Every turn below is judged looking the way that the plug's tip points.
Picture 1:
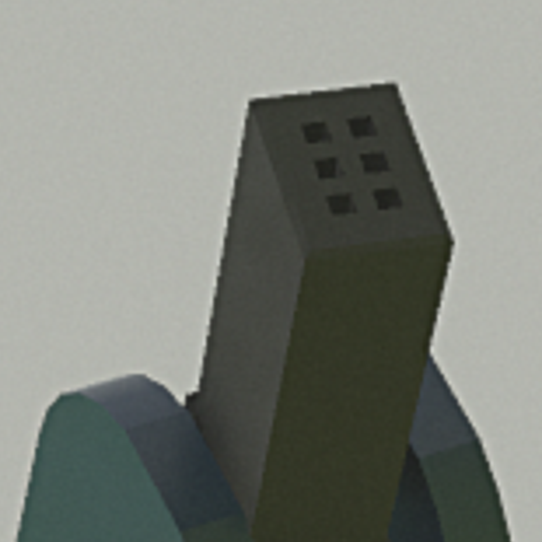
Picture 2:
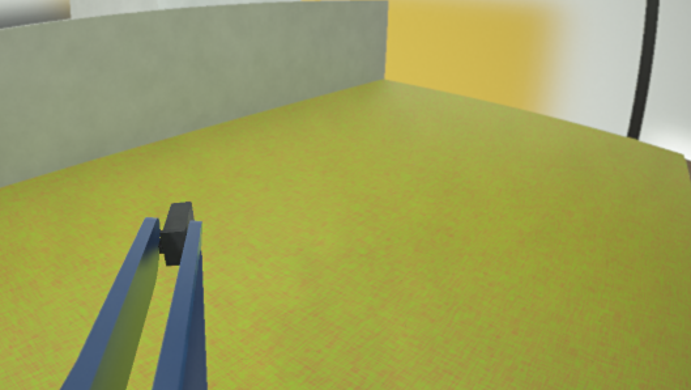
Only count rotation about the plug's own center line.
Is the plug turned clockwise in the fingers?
no
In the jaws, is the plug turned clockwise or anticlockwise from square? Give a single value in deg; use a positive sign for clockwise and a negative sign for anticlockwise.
-11
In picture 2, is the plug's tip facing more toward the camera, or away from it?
away
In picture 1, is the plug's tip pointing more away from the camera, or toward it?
toward
